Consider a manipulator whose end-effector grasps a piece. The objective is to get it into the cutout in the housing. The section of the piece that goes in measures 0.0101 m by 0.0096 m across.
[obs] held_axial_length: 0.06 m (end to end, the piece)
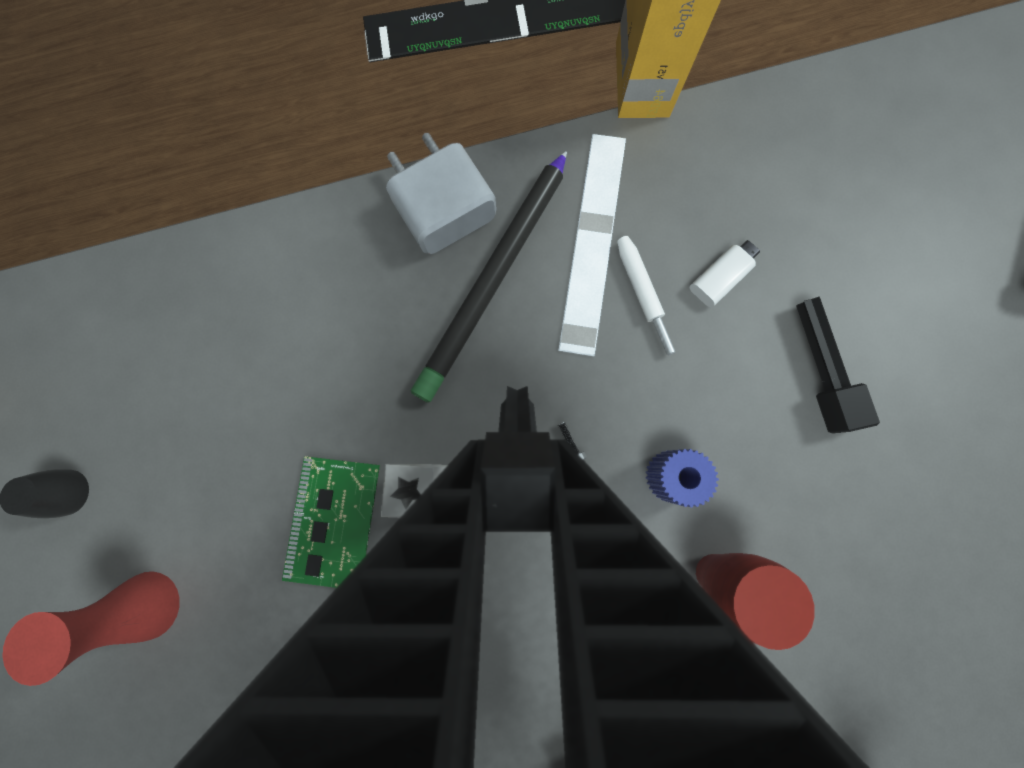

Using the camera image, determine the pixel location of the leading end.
[517, 398]
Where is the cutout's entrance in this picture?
[407, 491]
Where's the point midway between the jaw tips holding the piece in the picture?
[517, 463]
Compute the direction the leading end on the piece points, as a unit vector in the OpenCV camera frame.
[0.02, -0.30, 0.95]
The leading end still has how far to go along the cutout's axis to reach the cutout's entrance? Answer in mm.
Unclear from nearly end-on: roughly 0 to 15 mm. A side view would settle it.
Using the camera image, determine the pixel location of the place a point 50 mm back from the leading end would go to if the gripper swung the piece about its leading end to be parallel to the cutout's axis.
[516, 365]
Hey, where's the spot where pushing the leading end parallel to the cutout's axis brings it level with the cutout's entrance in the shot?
[517, 400]
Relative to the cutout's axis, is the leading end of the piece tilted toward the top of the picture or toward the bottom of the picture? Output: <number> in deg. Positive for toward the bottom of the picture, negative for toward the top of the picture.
-26
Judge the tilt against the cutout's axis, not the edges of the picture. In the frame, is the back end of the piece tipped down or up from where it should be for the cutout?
down
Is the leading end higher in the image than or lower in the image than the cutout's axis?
higher
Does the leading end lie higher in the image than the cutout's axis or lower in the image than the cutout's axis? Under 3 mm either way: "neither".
higher
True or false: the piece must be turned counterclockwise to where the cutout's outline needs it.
False
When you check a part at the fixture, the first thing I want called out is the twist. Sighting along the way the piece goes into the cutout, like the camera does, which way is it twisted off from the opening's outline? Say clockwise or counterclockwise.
counterclockwise
